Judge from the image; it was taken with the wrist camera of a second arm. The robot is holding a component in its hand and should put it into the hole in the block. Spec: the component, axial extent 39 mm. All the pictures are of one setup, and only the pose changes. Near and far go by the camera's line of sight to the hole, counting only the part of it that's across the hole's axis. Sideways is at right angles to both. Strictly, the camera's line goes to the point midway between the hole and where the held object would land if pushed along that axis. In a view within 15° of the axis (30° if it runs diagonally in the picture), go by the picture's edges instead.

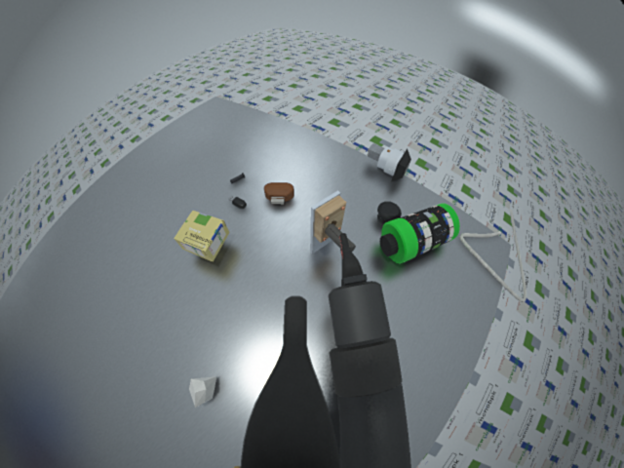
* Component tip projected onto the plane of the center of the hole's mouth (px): x=328, y=227

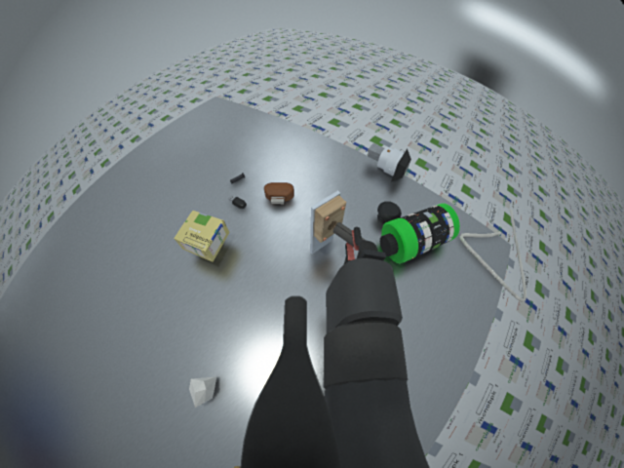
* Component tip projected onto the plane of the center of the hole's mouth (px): x=332, y=223

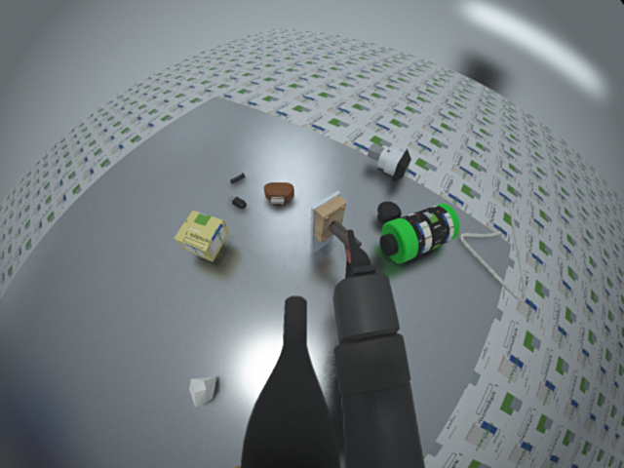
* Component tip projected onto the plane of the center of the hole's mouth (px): x=332, y=224

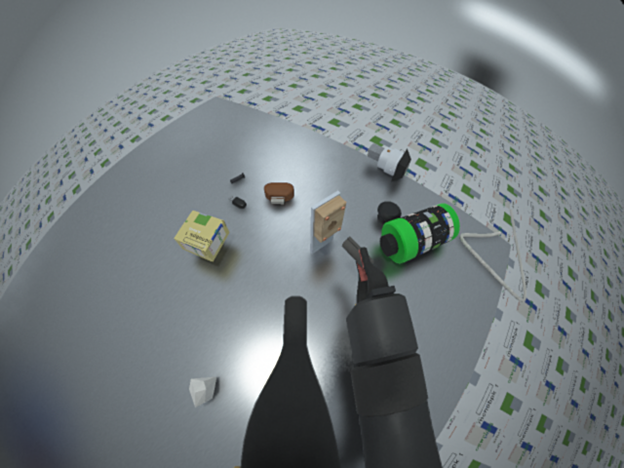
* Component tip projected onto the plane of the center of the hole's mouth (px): x=330, y=226

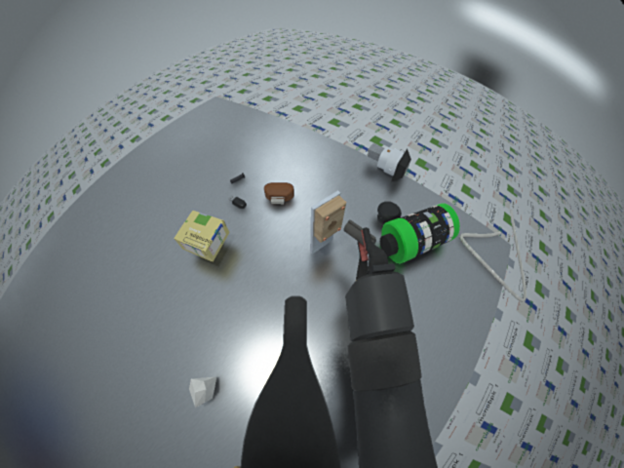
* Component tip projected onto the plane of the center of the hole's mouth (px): x=340, y=219

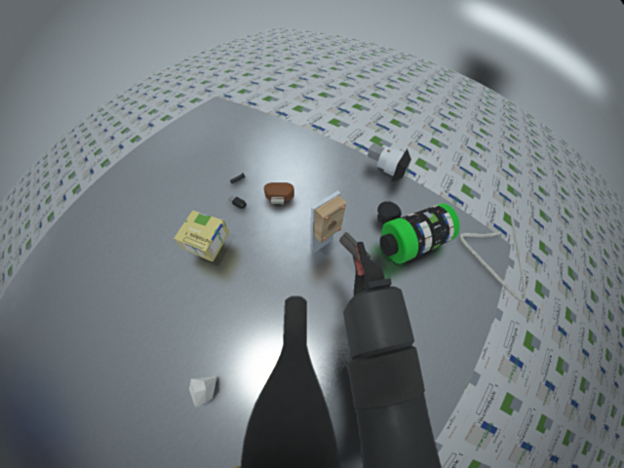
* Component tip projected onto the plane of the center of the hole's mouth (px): x=332, y=225

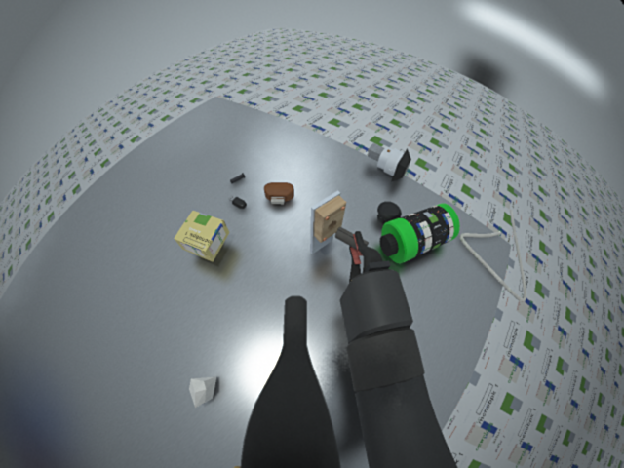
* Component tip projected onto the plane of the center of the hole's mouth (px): x=333, y=227

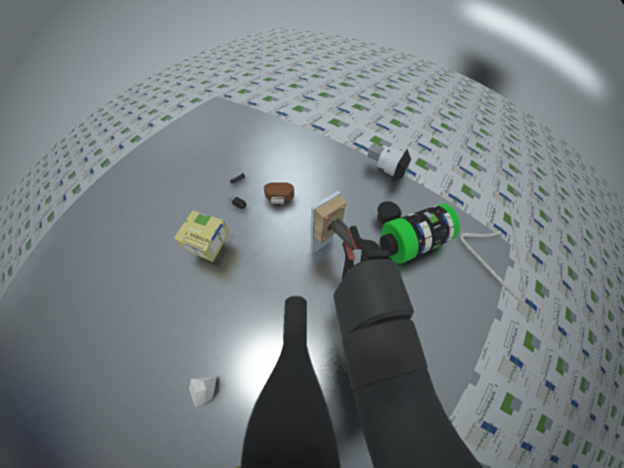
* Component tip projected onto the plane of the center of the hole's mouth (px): x=335, y=223
